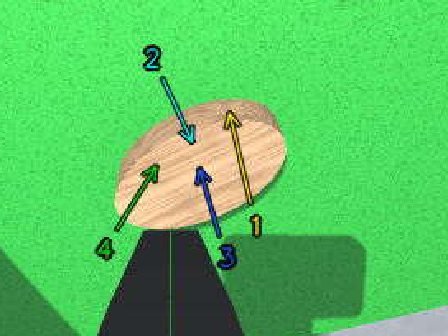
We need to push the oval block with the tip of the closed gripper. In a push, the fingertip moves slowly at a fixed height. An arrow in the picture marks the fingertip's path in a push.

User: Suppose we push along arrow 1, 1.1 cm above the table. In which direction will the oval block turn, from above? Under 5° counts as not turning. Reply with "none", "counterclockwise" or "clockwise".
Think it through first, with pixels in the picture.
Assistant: The push goes from (250, 203) to (229, 113).
In the picture, it goes mostly up.
The center of mass is at (197, 164).
The push's line passes right of the center of mass.
Pushing up, right of the center of mass, turns it counterclockwise.
Answer: counterclockwise
